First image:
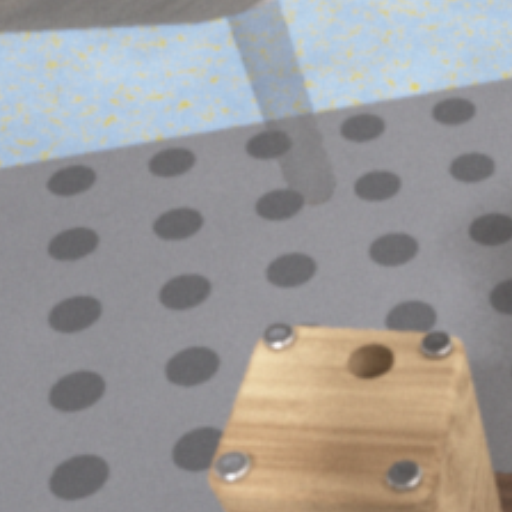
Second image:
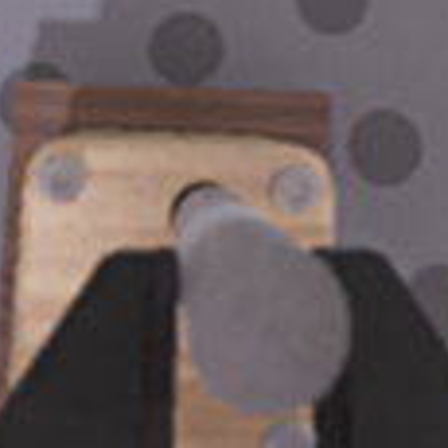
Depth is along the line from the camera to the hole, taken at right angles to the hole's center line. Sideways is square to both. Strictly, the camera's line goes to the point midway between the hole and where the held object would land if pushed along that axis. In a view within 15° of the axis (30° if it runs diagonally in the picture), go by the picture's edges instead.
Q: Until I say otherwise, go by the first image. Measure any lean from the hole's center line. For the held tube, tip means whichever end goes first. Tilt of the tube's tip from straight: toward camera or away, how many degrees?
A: Toward, 2°
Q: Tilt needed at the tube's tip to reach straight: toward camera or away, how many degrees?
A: Away, 2°
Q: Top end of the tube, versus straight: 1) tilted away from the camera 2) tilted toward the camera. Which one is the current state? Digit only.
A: 1
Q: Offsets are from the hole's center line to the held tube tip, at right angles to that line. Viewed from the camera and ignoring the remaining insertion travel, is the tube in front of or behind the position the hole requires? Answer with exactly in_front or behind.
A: behind
